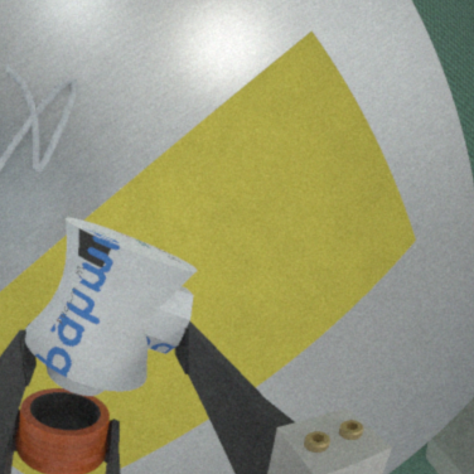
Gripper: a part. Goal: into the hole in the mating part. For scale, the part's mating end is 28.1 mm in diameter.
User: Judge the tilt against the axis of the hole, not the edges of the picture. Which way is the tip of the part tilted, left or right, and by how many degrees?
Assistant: Left, 15 degrees
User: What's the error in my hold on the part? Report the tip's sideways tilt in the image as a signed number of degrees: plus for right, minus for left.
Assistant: -15°
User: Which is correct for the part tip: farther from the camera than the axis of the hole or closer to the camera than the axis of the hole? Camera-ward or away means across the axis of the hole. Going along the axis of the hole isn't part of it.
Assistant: farther
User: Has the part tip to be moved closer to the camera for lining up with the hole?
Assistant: yes
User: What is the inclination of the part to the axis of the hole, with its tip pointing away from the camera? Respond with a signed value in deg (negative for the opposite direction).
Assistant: 1
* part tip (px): [75, 377]
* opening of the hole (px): [65, 409]
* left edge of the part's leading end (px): [46, 367]
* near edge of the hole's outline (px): [62, 429]
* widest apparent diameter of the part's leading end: 61 px
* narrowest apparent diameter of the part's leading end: 28 px
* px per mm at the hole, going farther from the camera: 1.2
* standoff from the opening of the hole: 15 mm
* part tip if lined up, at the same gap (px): [68, 380]
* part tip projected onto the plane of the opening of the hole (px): [72, 405]
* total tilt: 15 degrees
